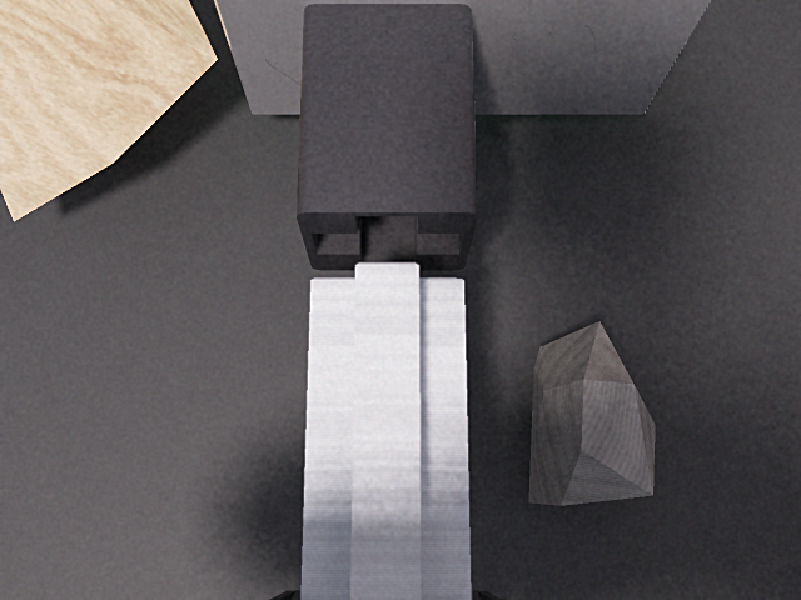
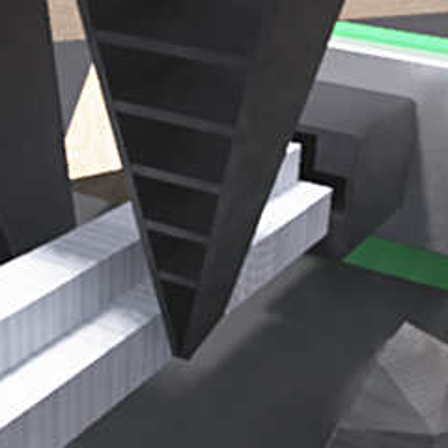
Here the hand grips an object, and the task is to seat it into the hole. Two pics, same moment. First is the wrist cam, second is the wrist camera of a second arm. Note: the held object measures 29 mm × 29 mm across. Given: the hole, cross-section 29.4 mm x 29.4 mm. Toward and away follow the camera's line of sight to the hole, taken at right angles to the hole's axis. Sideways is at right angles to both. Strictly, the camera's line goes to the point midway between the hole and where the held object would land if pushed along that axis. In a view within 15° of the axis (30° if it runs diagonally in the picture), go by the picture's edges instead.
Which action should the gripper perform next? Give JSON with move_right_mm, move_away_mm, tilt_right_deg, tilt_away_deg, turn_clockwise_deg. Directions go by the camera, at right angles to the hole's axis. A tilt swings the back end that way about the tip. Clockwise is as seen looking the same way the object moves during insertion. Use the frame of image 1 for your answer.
{"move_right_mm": 0.0, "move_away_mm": 0.0, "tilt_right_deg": 0, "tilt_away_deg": 0, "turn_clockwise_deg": 0}
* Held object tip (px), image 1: (387, 286)
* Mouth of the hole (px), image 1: (387, 244)
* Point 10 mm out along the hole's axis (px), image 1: (387, 292)
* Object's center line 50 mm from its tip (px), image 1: (386, 551)
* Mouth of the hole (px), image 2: (290, 186)
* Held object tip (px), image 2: (275, 196)
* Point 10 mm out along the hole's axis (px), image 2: (273, 198)
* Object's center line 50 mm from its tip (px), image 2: (162, 270)
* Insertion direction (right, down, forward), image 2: [0.44, -0.31, 0.84]
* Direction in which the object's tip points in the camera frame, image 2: [0.45, -0.31, 0.84]
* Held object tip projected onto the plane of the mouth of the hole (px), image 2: (290, 186)
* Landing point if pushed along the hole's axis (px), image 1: (387, 244)
